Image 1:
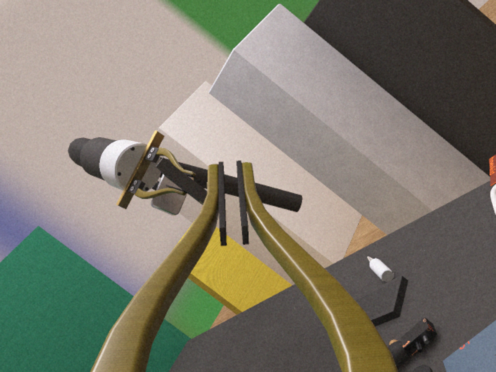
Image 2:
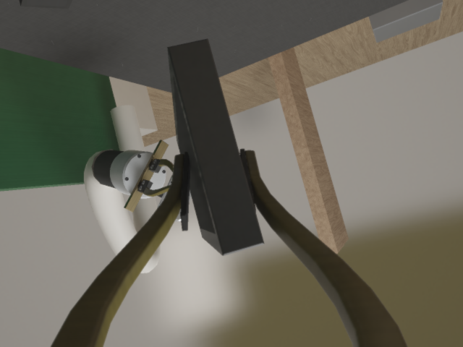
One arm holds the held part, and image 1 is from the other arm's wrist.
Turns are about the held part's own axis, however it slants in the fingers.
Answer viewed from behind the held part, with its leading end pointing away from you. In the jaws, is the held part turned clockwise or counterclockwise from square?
Counterclockwise
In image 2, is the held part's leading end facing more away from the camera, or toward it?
Away
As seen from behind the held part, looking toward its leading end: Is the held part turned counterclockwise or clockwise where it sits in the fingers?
Counterclockwise
